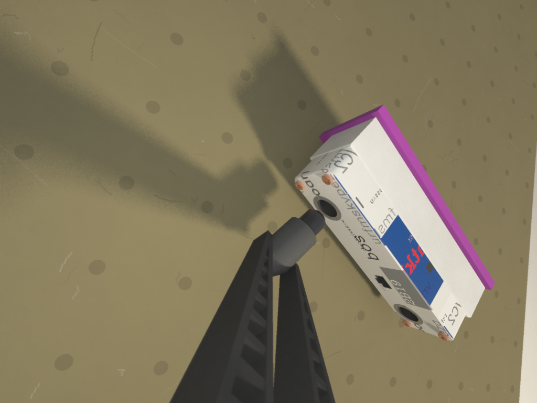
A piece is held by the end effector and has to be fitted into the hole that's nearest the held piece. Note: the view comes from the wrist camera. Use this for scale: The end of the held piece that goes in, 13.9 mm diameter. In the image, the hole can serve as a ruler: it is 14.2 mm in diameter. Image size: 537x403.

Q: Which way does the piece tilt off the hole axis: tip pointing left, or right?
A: right
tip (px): (318, 216)
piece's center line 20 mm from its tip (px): (295, 237)
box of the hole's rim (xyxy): [317, 199, 337, 217]
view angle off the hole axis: 62 degrees
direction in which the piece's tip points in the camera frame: [0.71, -0.58, 0.39]
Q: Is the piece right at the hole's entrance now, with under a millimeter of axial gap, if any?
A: no
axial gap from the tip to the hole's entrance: 7.4 mm
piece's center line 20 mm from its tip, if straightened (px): (298, 240)
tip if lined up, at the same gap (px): (319, 216)
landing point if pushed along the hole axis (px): (325, 207)
